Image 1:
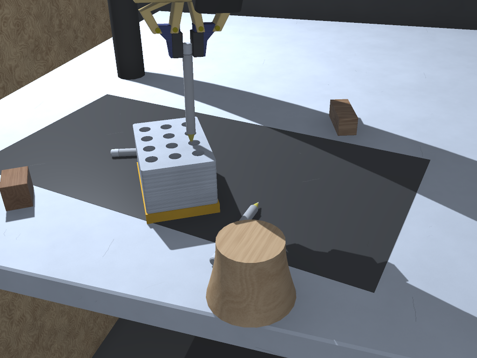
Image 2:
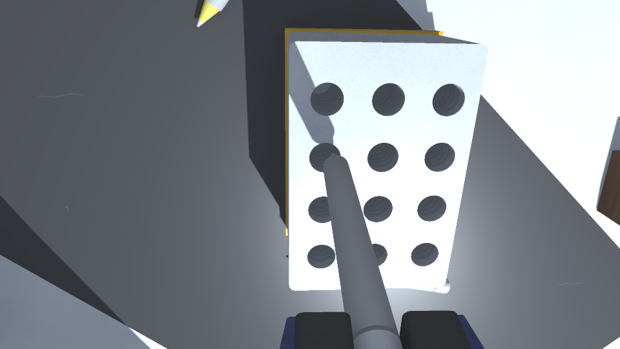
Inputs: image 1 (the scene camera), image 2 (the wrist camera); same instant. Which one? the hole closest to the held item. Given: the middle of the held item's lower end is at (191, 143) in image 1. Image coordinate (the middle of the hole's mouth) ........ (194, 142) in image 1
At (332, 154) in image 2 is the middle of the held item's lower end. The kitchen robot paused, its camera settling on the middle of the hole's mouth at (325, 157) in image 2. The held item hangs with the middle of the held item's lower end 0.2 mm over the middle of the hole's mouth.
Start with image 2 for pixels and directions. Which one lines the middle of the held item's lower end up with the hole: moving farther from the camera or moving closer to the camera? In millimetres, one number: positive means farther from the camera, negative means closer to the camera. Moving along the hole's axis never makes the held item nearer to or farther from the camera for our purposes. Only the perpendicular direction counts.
0.5

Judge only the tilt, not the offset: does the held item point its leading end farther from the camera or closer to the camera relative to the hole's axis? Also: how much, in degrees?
Closer, 1°

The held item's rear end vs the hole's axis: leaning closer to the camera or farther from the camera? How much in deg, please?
Farther, 1°

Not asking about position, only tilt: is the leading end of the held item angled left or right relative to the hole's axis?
Right
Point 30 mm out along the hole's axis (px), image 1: (192, 114)
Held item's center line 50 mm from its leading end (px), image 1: (189, 95)
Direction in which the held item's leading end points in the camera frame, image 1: [0.00, 0.88, 0.48]
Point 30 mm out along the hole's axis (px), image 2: (334, 191)
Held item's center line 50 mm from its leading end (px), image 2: (348, 225)
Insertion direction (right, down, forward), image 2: [-0.06, -0.39, 0.92]
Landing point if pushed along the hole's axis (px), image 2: (332, 154)
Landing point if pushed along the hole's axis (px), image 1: (191, 143)

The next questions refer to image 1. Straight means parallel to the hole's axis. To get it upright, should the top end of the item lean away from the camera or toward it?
toward

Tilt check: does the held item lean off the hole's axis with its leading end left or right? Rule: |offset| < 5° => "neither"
neither

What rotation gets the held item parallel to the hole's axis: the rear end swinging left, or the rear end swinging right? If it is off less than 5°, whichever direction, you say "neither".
neither
